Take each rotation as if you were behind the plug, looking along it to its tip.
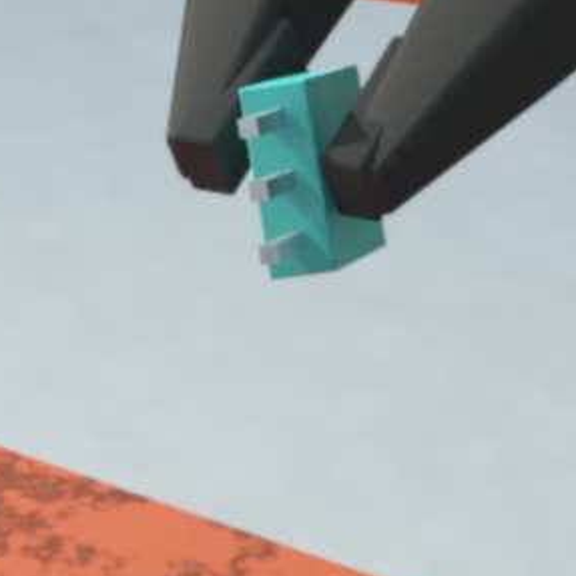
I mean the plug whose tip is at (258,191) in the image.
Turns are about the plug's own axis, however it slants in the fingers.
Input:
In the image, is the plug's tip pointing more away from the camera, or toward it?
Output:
Toward

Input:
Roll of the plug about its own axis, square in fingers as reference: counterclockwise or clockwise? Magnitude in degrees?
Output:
Clockwise, 15 degrees
